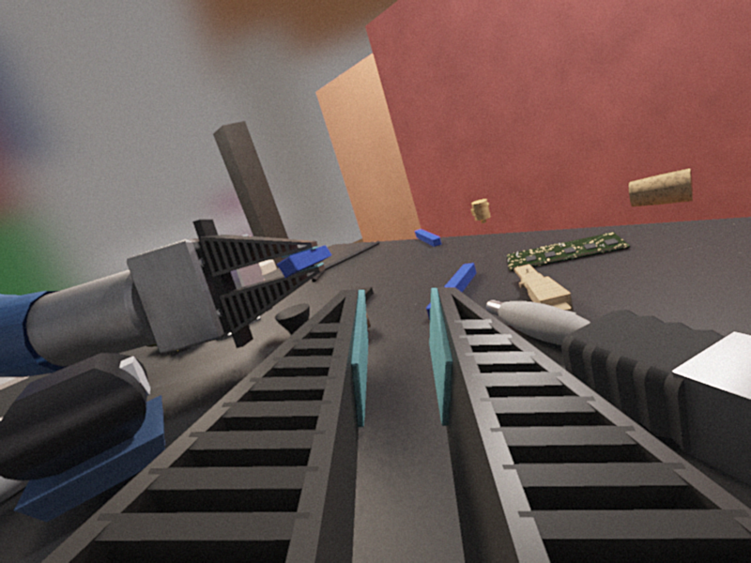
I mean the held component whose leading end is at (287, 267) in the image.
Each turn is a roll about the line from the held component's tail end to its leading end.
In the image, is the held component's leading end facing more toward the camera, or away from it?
Toward
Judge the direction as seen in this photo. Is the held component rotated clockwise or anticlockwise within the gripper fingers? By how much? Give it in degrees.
Anticlockwise, 15°
